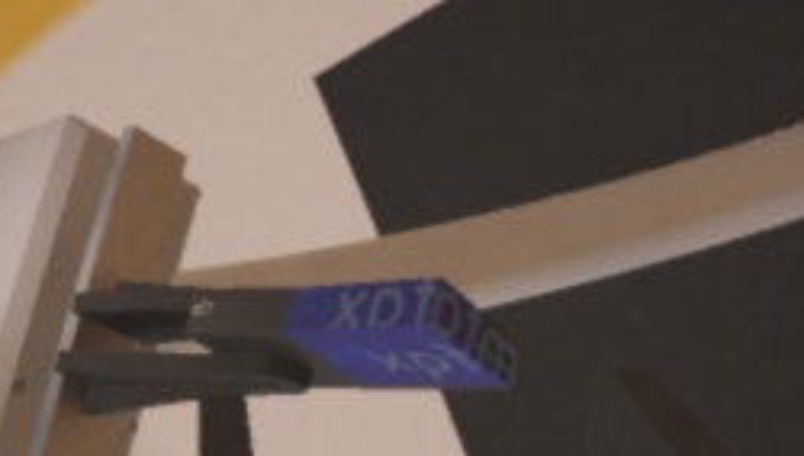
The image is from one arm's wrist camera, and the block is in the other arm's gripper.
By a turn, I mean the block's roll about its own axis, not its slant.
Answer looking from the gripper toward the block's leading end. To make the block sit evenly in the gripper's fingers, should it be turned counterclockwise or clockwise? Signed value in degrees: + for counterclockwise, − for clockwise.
-5
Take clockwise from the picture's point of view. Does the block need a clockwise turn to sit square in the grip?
no
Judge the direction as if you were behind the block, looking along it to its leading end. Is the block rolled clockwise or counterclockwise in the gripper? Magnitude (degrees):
counterclockwise, 5 degrees
